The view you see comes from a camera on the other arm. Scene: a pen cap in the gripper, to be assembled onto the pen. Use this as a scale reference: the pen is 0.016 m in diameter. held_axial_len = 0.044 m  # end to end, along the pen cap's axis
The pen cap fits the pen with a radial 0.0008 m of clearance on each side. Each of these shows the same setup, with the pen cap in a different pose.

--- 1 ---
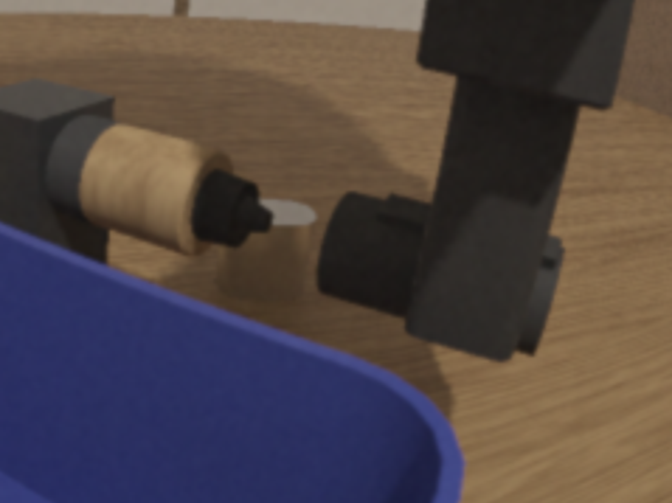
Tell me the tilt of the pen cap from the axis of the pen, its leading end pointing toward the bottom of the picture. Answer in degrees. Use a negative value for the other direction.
0
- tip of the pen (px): x=268, y=222
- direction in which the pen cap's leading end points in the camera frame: [-0.91, -0.24, 0.34]

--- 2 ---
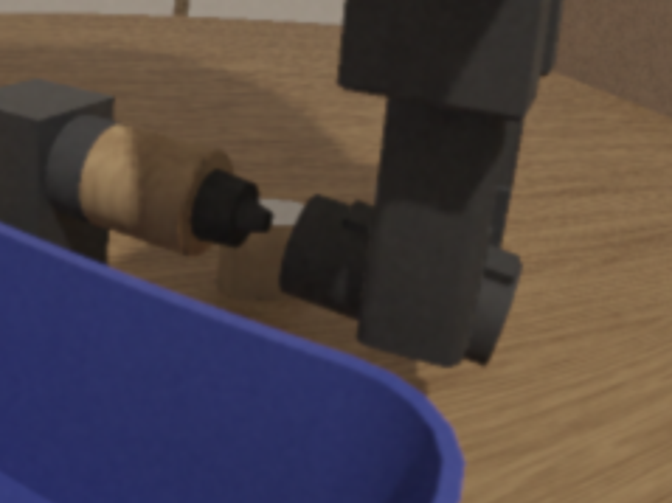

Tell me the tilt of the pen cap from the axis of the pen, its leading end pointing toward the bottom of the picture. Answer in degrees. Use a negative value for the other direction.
-3
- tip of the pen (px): x=268, y=222
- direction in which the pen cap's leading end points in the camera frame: [-0.91, -0.31, 0.28]

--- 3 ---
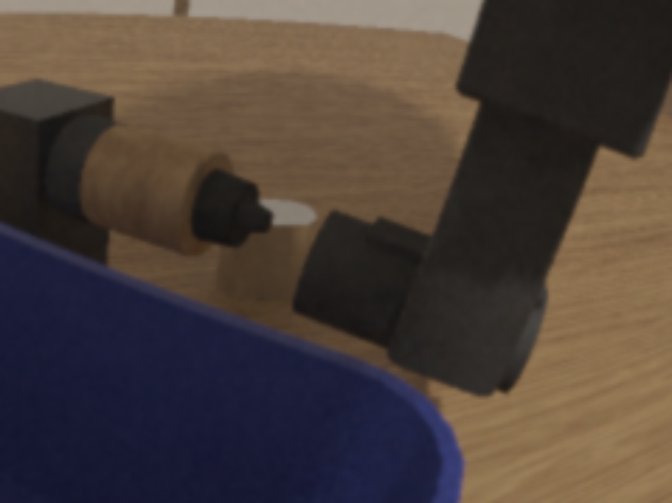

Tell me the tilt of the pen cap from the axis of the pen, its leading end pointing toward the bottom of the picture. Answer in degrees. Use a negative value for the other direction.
-5
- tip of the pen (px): x=268, y=222
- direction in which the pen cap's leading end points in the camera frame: [-0.91, -0.34, 0.22]

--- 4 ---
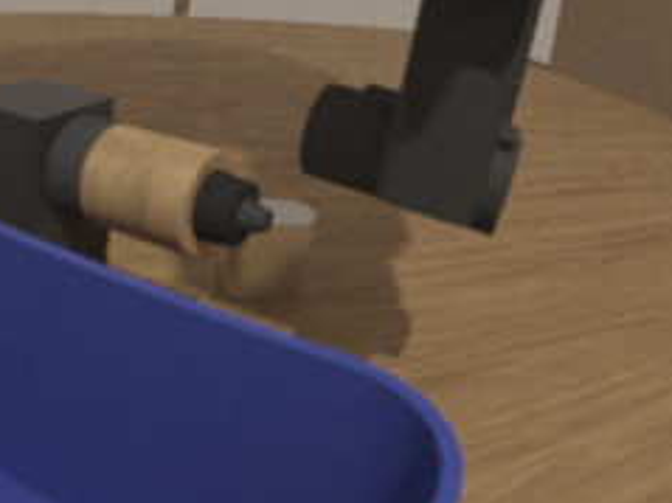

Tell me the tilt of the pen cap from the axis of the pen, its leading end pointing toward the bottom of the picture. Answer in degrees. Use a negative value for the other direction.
-4
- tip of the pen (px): x=268, y=222
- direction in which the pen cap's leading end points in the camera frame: [-0.90, -0.30, 0.32]

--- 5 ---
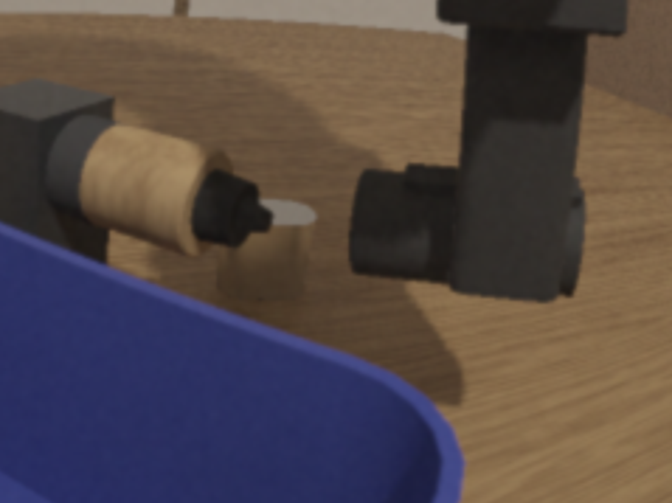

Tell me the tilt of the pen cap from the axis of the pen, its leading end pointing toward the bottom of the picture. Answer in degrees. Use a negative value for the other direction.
9
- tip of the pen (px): x=268, y=222
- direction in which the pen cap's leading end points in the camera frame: [-0.96, -0.09, 0.28]

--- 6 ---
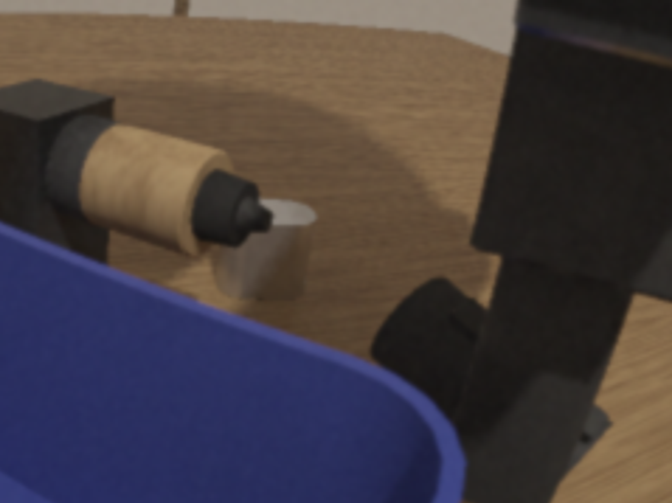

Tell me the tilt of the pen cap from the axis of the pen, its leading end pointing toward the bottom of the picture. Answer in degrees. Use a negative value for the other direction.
-24
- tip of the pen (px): x=268, y=222
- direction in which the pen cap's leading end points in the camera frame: [-0.63, -0.56, 0.54]

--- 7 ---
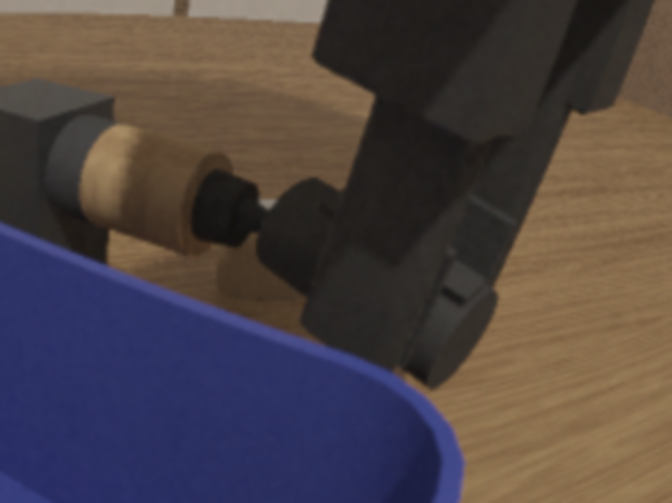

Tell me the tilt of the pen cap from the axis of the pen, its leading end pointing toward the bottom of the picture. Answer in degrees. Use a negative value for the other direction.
-16
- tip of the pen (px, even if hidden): x=268, y=222
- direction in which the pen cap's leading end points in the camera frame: [-0.70, -0.46, 0.54]

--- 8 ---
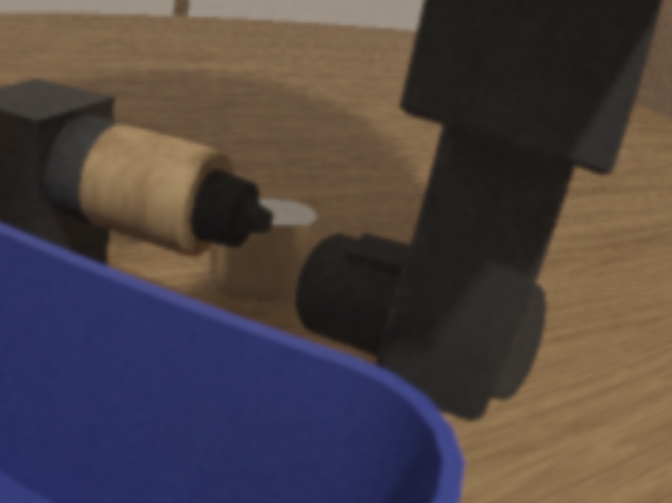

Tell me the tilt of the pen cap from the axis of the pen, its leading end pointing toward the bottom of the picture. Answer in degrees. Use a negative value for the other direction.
0
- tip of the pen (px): x=268, y=222
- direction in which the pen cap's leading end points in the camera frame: [-0.74, -0.16, 0.65]
